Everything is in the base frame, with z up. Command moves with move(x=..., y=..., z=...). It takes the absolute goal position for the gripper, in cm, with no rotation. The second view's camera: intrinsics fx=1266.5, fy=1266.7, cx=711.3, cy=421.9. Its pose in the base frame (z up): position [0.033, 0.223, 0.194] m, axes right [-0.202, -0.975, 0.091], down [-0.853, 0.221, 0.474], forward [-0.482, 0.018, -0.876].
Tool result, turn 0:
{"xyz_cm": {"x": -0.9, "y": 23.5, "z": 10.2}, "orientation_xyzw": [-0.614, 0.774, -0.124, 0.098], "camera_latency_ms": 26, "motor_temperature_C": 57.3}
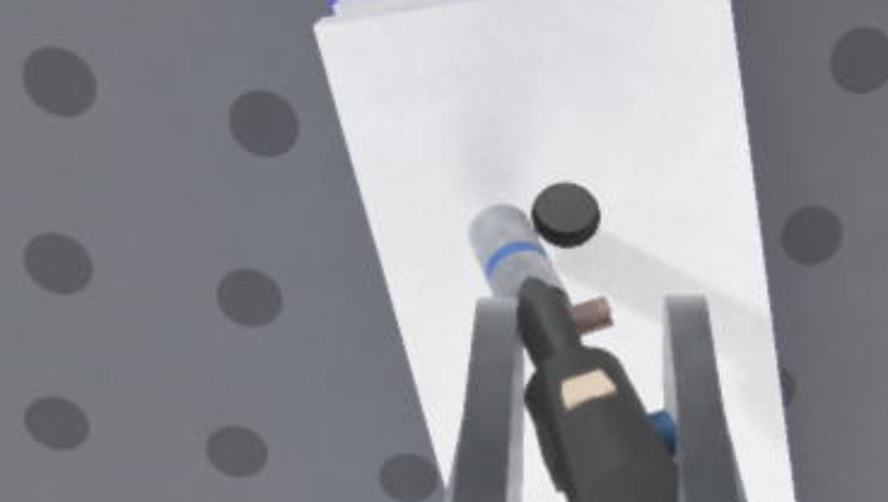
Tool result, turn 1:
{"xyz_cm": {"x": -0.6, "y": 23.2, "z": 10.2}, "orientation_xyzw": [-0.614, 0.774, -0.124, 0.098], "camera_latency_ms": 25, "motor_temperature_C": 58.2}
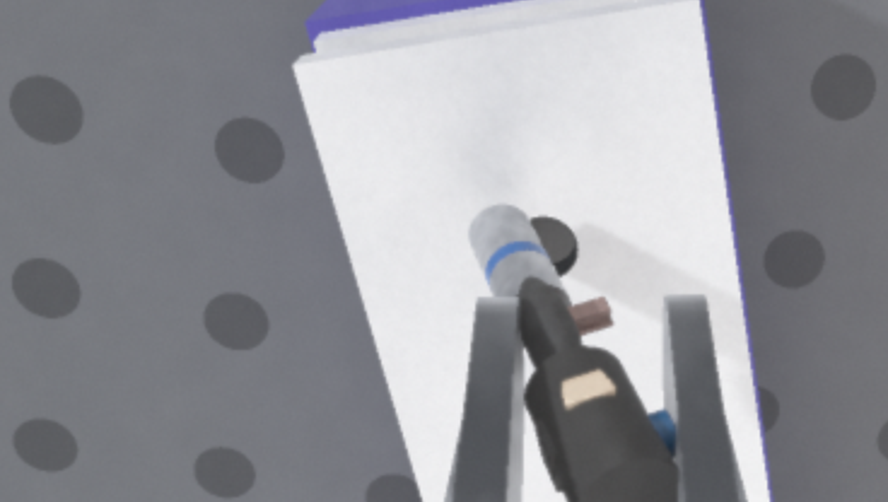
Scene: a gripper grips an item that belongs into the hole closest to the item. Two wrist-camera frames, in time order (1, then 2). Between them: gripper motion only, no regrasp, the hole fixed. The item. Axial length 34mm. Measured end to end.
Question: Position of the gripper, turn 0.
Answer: {"x": -0.9, "y": 23.5, "z": 10.2}
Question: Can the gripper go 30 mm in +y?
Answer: move(x=-0.6, y=26.2, z=10.2)
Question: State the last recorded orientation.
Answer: [-0.614, 0.774, -0.124, 0.098]
